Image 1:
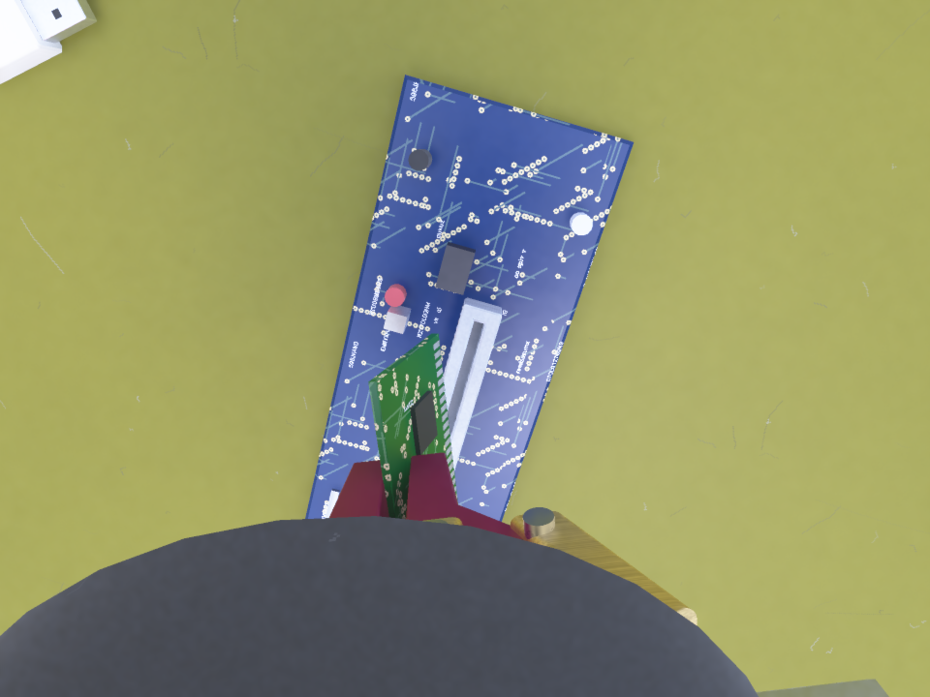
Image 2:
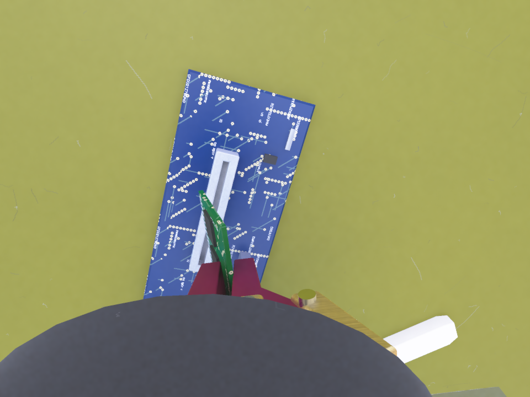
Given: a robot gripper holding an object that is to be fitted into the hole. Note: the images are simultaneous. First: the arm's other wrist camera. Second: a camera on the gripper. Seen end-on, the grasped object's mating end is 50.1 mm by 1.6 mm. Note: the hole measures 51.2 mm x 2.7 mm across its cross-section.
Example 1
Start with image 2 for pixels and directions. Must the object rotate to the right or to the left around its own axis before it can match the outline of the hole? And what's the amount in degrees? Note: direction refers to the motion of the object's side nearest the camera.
right, 22°

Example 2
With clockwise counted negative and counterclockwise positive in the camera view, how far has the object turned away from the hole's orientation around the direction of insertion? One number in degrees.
+22°

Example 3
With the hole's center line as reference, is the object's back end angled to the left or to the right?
right

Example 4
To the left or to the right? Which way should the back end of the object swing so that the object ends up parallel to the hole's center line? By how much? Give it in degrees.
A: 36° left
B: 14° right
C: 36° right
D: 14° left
D

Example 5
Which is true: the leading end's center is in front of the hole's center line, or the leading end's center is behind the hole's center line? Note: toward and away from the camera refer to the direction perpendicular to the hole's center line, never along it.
behind
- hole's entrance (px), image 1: (452, 413)
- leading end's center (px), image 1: (447, 441)
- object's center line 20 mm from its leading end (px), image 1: (415, 485)
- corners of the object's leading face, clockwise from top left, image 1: (432, 335), (439, 335), (462, 539), (456, 538)
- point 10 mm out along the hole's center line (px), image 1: (449, 431)
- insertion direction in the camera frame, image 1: [0.05, -0.32, 0.95]
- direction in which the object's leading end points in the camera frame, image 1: [0.29, -0.28, 0.92]
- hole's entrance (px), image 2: (212, 216)
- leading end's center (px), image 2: (211, 249)
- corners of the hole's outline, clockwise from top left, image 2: (223, 161), (229, 162), (203, 266), (197, 265)
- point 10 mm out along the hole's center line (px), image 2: (212, 225)
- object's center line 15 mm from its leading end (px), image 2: (221, 269)
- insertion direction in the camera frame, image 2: [-0.13, -0.34, 0.93]
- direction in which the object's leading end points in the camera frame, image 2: [-0.36, -0.35, 0.86]
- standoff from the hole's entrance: 23 mm
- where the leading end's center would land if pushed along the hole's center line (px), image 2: (211, 224)
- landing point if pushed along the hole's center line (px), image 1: (455, 399)

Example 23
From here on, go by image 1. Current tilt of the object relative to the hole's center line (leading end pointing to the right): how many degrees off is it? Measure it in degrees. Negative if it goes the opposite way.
14

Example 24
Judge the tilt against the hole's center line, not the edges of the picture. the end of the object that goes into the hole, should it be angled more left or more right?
left
